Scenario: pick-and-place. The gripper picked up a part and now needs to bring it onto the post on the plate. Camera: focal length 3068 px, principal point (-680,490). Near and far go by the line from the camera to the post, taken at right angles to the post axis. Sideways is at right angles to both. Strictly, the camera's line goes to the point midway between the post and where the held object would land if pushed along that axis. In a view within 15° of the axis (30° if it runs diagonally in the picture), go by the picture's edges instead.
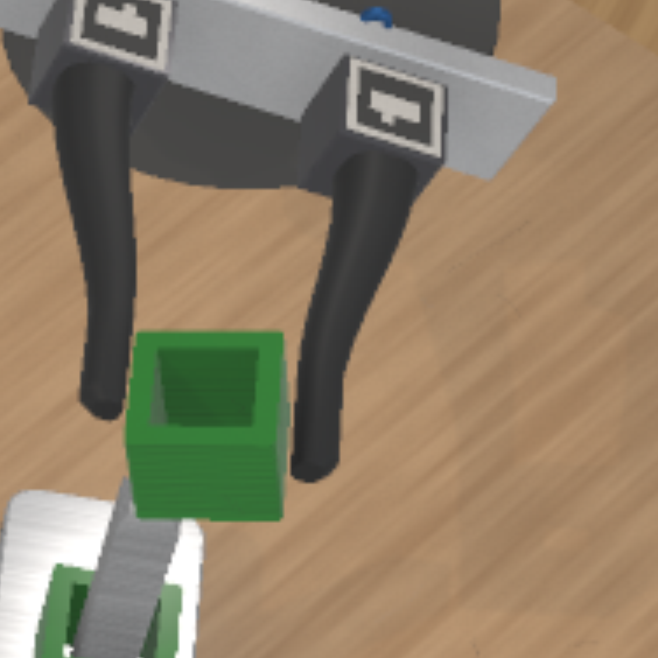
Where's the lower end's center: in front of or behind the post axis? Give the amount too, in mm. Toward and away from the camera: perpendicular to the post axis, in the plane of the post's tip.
0.2 mm in front

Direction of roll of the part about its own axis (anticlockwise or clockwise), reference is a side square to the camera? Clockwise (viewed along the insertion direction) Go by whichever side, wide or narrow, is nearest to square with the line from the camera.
clockwise

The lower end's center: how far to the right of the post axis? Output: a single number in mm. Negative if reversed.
6.5

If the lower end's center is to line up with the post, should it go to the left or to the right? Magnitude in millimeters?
6.5 mm left

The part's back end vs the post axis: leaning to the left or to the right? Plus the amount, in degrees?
14° left

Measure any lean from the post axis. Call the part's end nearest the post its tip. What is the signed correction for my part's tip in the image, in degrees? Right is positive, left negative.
-14°

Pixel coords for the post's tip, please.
(153,500)

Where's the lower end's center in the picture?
(213,464)

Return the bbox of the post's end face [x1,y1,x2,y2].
[131, 480, 174, 519]

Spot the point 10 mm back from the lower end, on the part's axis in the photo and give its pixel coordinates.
(208,422)

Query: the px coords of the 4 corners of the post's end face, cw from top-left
(134,480), (174,487), (171,519), (131,512)

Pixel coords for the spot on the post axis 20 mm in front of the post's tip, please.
(178,419)

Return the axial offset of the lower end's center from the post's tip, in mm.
12.6

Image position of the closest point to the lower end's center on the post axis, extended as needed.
(168,450)

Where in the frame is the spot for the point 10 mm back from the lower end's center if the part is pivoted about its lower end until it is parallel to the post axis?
(227,423)

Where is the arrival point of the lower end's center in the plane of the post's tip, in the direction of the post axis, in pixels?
(196,514)
